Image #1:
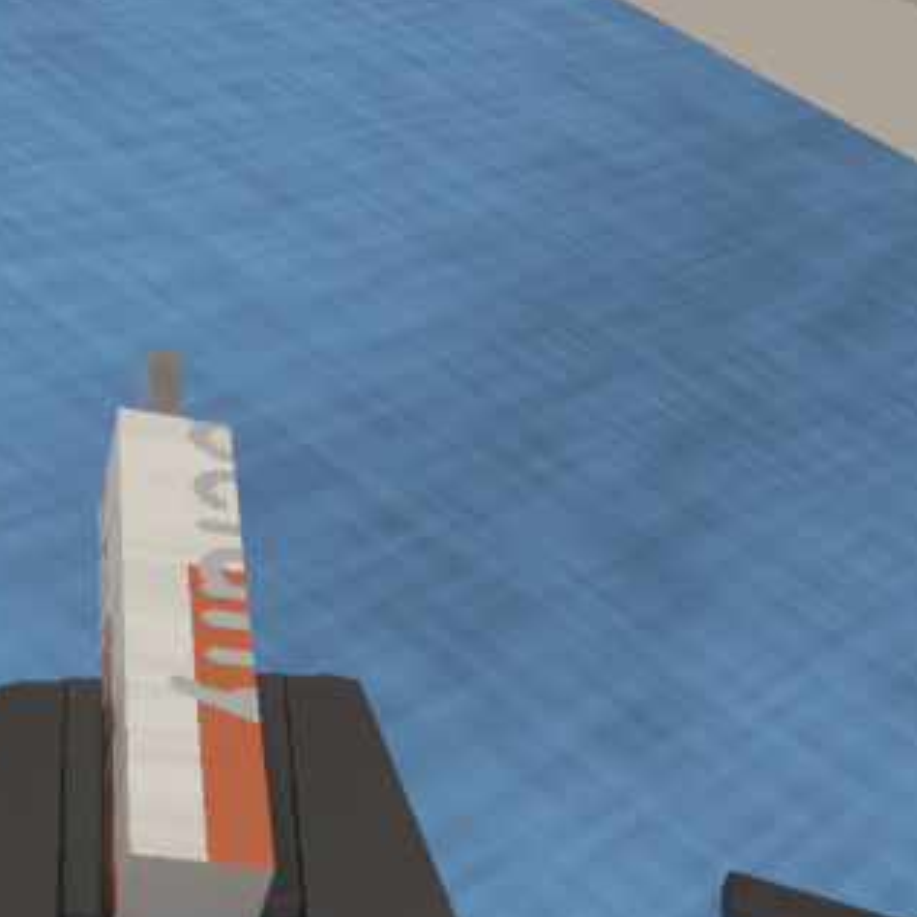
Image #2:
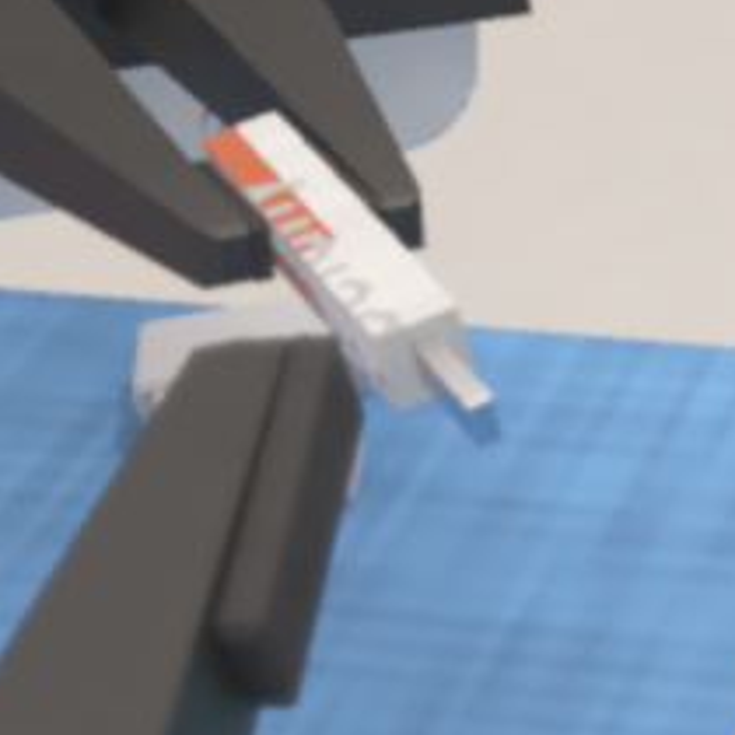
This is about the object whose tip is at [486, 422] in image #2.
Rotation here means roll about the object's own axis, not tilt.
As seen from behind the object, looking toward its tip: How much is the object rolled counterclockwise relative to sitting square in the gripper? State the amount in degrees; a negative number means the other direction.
-12

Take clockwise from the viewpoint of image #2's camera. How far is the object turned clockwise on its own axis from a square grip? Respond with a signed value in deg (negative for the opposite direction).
-12

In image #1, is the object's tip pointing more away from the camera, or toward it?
Away
